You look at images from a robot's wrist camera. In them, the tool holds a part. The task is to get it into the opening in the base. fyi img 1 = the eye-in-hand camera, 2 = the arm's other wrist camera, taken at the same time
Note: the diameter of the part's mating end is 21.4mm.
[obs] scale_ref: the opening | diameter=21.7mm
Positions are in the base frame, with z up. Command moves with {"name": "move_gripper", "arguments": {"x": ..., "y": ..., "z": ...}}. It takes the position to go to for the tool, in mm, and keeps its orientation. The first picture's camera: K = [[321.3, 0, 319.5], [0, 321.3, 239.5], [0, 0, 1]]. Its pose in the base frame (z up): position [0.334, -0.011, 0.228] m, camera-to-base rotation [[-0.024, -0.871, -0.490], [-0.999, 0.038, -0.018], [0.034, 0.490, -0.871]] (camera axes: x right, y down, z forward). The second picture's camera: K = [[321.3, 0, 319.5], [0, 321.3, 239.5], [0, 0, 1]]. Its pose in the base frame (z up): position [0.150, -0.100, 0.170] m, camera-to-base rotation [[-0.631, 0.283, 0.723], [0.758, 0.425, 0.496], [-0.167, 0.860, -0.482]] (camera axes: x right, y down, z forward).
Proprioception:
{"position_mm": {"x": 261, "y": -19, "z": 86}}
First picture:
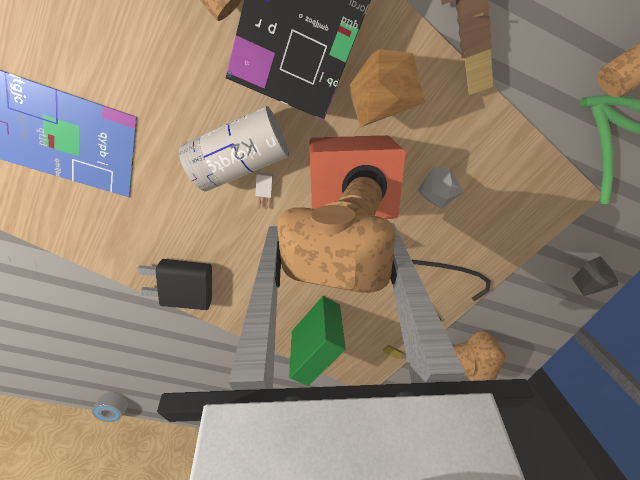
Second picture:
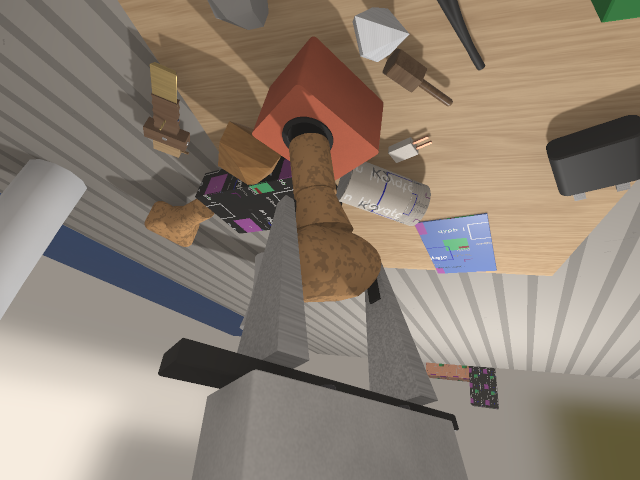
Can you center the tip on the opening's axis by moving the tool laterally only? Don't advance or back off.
{"name": "move_gripper", "arguments": {"x": 263, "y": -20, "z": 86}}

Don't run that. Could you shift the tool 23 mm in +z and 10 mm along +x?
{"name": "move_gripper", "arguments": {"x": 271, "y": -19, "z": 109}}
